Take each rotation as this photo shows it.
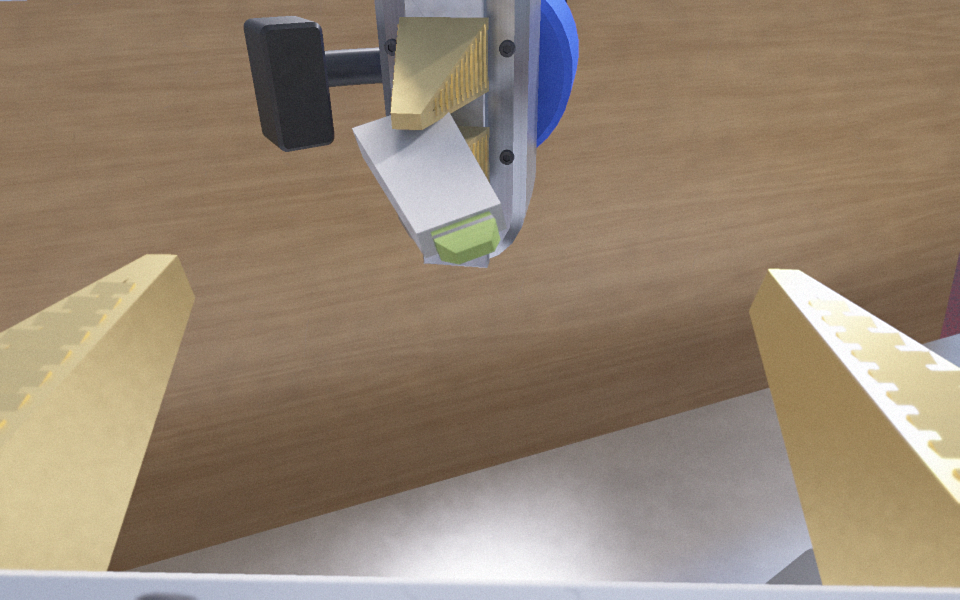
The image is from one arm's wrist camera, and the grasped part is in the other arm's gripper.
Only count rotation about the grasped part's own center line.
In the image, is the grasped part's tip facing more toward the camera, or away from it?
Toward
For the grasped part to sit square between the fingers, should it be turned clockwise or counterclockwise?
Clockwise
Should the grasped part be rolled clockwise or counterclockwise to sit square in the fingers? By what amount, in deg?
13.4° clockwise
